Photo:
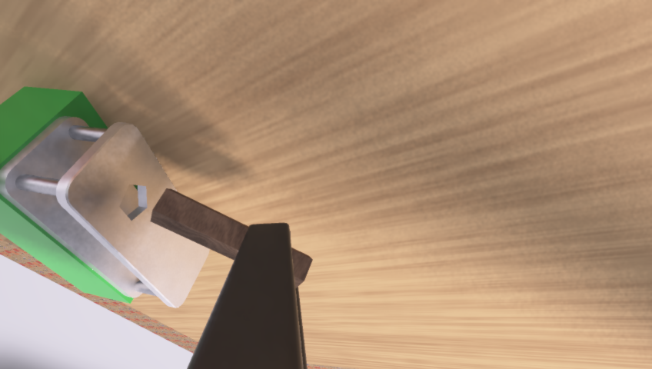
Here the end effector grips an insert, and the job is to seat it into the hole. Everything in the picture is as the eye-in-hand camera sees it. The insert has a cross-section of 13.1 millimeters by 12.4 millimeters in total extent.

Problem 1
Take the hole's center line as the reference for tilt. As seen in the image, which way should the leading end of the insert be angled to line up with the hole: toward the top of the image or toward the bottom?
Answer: bottom
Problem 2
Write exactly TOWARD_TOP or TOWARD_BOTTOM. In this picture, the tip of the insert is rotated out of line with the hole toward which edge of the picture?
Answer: TOWARD_TOP
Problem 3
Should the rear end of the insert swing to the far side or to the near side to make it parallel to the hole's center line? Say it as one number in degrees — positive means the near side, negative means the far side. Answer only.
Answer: 26.3
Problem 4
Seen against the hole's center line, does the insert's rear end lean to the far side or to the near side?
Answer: far side
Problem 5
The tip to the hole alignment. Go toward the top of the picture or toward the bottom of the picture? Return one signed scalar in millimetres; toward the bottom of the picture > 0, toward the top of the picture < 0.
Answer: 1
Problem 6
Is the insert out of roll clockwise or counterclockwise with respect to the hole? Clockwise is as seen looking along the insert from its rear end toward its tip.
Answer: clockwise
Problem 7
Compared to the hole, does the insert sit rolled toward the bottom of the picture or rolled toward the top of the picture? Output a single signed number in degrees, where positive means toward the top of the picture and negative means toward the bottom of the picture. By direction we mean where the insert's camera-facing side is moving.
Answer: 4.3
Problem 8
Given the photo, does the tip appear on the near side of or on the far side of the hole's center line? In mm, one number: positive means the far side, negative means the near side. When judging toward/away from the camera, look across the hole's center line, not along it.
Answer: -3
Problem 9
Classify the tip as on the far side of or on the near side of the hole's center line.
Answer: near side
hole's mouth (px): (135, 201)
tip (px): (160, 203)
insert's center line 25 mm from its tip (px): (228, 235)
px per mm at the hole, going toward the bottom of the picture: 2.9
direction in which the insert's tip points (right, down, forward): [-0.87, -0.46, -0.18]
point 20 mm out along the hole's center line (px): (184, 209)
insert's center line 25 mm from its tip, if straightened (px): (227, 214)
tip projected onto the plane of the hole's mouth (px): (130, 198)
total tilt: 30.9 degrees
